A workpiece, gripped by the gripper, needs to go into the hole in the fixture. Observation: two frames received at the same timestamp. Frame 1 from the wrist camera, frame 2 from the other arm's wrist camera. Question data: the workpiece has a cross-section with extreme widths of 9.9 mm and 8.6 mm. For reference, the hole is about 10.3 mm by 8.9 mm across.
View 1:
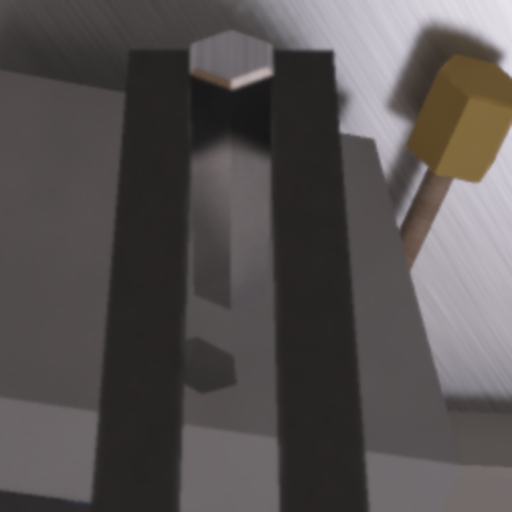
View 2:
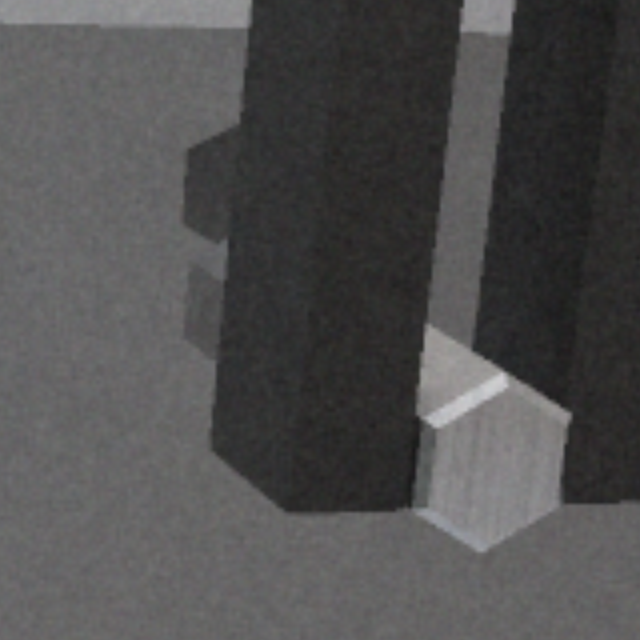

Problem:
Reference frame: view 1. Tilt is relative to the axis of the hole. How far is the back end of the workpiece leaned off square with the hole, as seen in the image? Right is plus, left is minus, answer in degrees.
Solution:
-12.4°

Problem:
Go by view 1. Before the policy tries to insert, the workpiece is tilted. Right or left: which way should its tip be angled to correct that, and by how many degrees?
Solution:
Left, 12.4 degrees

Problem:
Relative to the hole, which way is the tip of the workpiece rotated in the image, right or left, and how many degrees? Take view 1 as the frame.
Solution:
Right, 12.4 degrees

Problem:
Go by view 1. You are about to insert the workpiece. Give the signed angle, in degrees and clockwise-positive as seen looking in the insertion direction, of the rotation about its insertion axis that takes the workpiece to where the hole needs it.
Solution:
-3.2°

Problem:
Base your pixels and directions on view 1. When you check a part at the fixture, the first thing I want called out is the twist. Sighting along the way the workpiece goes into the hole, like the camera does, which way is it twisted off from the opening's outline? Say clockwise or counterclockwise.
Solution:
clockwise

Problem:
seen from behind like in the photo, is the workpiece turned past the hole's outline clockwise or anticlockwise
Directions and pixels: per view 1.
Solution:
clockwise

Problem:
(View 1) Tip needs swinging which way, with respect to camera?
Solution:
Toward the camera.

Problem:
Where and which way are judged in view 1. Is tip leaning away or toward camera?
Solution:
away

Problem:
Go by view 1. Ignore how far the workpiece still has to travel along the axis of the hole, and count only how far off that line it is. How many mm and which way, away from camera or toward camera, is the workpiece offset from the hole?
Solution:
3.3 mm away from the camera.

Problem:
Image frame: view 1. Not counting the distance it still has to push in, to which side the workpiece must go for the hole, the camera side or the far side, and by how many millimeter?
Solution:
To the camera side, 3.3 mm.
